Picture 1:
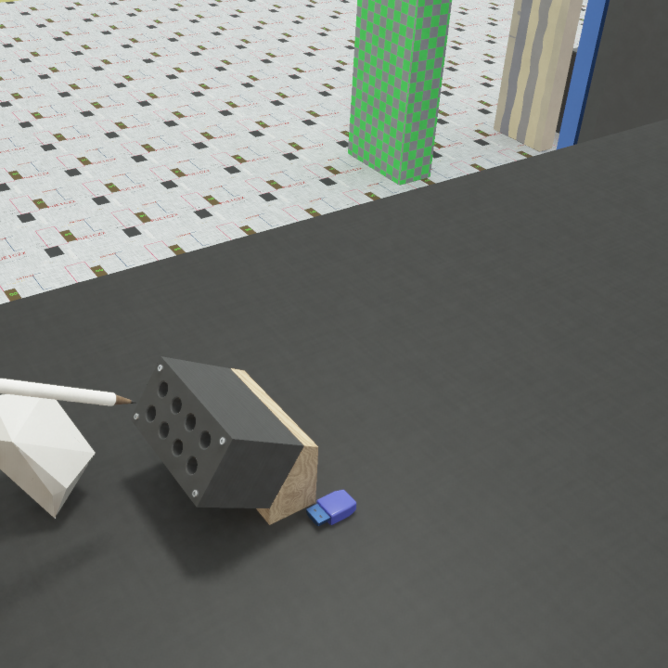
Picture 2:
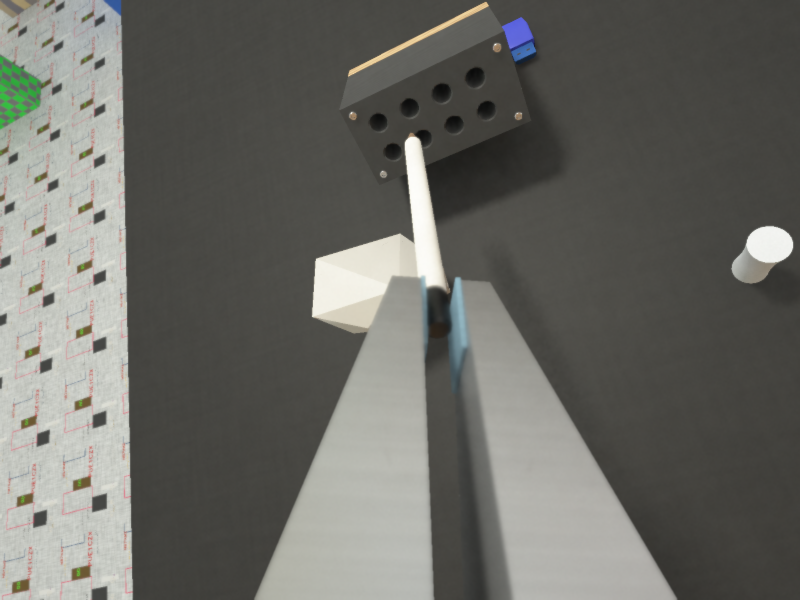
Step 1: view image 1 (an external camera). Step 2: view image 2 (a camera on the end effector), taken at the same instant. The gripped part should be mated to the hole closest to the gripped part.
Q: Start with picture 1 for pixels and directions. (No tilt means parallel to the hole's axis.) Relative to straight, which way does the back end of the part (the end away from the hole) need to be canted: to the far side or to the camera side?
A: Far side
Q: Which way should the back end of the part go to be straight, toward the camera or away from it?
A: Away from the camera, by 3°.
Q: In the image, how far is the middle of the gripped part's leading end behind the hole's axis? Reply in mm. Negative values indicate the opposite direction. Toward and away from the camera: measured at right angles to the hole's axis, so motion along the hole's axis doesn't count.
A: 0.7
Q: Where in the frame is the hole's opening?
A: (175, 405)
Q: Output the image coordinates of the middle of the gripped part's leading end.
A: (135, 402)
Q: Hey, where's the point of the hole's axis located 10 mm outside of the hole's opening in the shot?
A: (162, 403)
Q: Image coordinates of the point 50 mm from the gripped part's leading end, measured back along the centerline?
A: (61, 393)
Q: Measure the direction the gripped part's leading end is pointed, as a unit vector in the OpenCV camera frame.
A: [0.63, 0.16, 0.76]
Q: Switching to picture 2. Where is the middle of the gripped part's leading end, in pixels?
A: (411, 132)
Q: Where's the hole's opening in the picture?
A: (409, 108)
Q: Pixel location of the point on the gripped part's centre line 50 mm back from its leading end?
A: (417, 174)
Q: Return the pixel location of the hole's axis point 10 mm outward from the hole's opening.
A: (409, 115)
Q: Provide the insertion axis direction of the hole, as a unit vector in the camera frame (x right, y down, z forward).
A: [0.00, -0.65, 0.76]
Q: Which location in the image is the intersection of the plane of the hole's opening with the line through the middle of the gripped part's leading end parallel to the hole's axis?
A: (410, 111)
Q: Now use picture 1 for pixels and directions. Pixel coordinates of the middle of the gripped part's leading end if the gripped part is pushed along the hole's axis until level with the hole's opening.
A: (174, 407)
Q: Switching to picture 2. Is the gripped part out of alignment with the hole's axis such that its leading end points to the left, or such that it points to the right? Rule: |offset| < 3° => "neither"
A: neither
